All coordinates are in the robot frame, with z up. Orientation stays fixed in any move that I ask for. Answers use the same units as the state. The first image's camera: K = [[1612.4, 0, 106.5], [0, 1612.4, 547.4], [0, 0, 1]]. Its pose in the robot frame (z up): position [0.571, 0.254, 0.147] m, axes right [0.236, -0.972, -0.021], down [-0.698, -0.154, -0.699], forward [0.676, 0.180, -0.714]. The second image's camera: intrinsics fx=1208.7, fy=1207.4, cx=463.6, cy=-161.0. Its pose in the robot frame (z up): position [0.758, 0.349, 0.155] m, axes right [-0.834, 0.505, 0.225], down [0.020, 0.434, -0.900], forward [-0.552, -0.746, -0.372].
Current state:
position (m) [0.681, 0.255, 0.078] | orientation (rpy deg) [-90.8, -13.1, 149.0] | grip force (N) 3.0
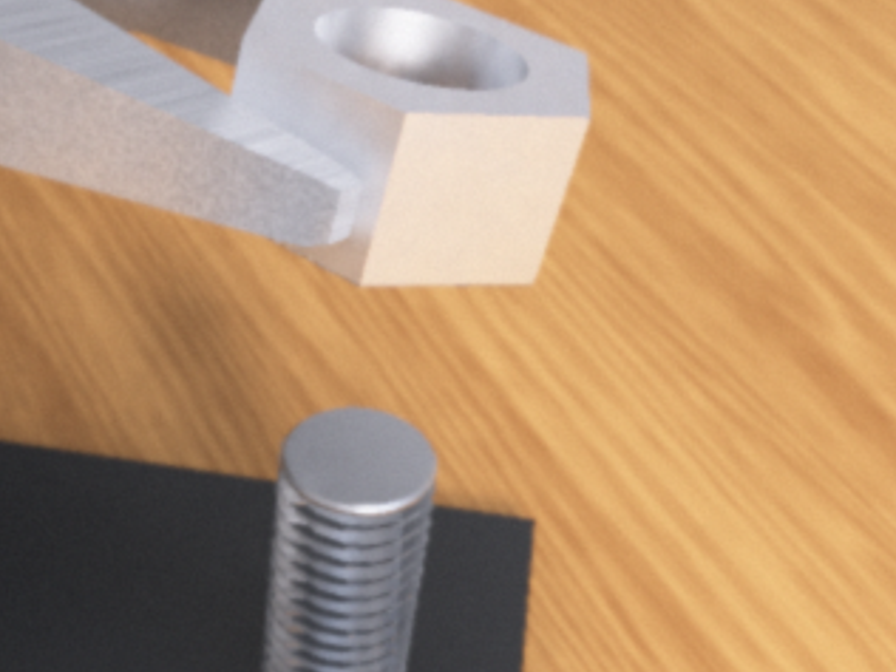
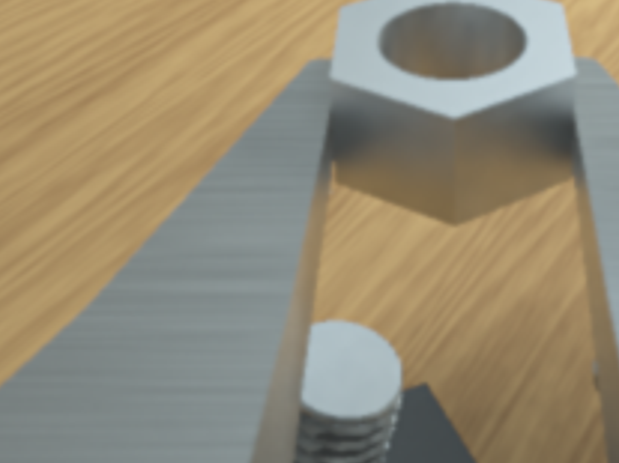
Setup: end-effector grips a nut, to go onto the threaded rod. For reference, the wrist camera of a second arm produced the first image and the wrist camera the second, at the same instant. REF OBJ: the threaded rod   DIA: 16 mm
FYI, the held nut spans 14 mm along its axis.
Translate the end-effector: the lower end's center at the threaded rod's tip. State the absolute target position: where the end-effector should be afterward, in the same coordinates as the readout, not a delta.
[0.688, 0.254, 0.045]
